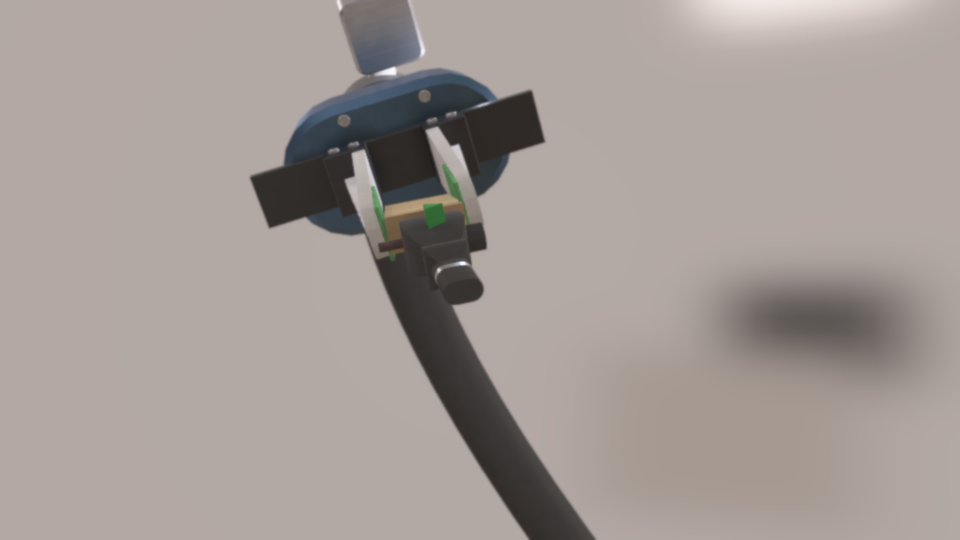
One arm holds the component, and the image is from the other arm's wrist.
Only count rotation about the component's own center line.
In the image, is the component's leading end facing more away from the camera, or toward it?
toward
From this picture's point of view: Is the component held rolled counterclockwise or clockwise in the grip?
clockwise
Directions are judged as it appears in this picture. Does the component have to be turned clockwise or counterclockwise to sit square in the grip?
counterclockwise
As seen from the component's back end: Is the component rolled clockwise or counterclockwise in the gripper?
counterclockwise
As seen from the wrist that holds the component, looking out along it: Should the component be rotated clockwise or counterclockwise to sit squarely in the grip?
clockwise
